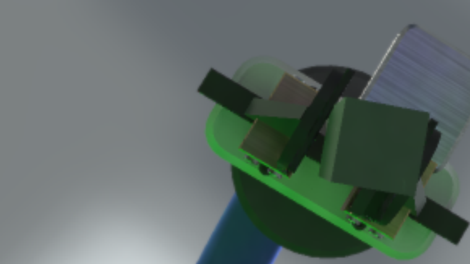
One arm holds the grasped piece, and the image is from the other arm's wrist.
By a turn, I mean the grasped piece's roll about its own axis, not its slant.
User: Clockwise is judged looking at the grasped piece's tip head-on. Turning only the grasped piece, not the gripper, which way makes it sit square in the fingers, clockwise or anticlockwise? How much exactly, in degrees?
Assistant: clockwise, 20.8 deg
